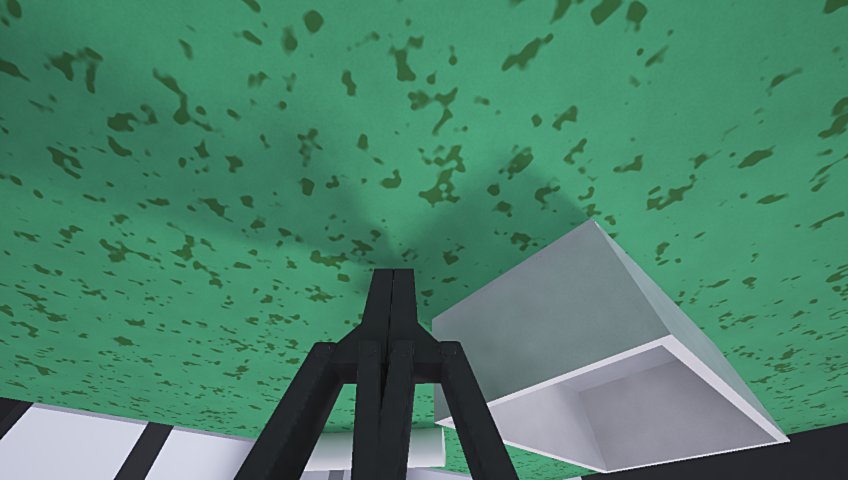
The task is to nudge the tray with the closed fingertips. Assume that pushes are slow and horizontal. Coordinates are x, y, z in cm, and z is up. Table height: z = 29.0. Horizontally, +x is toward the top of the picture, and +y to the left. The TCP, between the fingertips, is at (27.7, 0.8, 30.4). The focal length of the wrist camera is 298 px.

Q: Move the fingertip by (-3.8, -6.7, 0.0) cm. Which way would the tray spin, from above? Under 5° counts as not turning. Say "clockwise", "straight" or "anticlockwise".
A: straight

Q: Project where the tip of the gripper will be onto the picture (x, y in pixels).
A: (531, 331)

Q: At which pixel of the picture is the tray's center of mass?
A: (594, 364)

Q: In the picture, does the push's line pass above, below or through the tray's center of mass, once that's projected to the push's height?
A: Through it

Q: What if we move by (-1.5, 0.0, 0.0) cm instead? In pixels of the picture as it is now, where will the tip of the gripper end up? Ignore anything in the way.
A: (398, 304)

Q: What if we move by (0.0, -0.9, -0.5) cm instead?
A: (416, 274)
